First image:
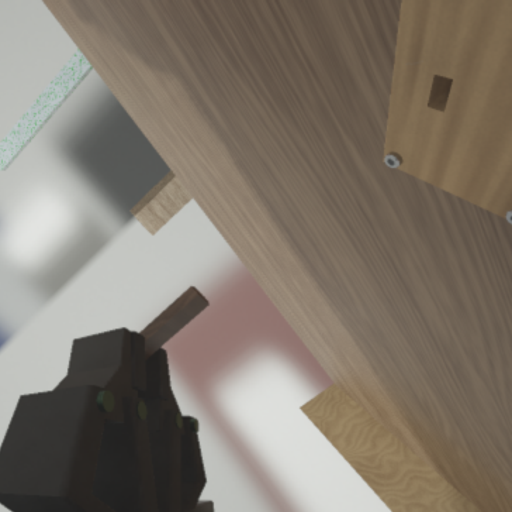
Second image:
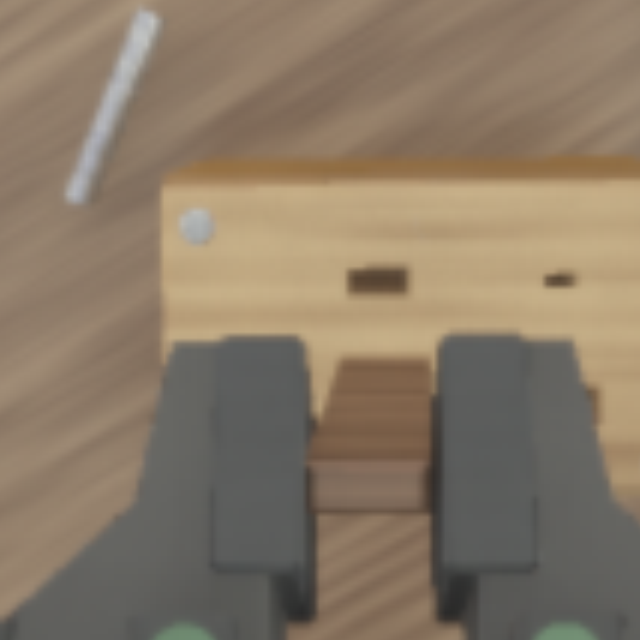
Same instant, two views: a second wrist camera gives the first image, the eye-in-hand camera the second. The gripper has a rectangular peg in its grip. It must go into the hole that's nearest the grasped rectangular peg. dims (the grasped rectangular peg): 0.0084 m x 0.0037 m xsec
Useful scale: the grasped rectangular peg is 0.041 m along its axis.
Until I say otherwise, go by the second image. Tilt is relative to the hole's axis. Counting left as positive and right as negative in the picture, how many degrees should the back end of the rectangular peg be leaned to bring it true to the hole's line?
-2°

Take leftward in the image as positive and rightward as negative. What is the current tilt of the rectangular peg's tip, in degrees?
-2°
